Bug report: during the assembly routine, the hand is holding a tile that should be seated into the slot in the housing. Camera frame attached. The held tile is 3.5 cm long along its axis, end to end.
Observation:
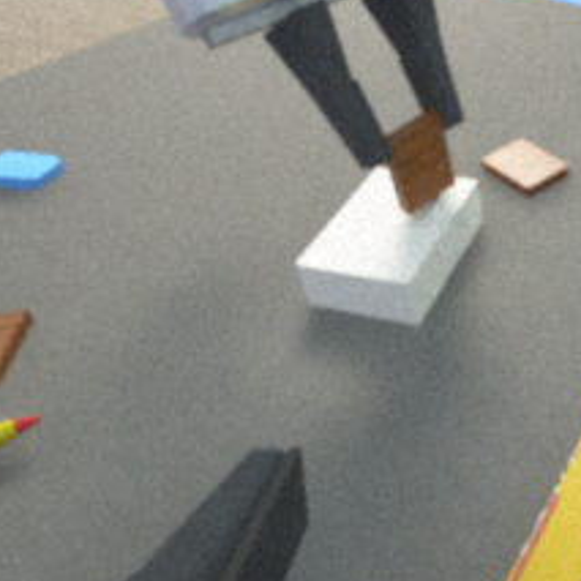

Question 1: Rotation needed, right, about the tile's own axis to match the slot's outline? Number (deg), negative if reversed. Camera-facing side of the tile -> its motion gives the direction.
+27

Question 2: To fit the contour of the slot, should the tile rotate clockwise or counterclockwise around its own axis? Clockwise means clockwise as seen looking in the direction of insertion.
Counterclockwise

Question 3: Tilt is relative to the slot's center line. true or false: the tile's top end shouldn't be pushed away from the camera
false

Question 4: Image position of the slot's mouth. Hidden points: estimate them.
(429, 201)

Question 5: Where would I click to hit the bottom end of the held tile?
(428, 197)

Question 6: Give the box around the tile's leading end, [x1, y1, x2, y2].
[399, 178, 456, 216]

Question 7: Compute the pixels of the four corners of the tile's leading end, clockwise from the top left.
(399, 210), (446, 178), (456, 184), (409, 216)

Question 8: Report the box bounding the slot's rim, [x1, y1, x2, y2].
[408, 183, 448, 221]

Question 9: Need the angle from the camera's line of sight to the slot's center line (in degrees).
55 degrees

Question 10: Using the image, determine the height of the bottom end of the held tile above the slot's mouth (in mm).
2 mm

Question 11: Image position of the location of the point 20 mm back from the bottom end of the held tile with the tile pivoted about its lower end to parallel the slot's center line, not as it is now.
(420, 155)

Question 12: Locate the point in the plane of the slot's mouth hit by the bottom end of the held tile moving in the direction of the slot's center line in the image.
(429, 201)
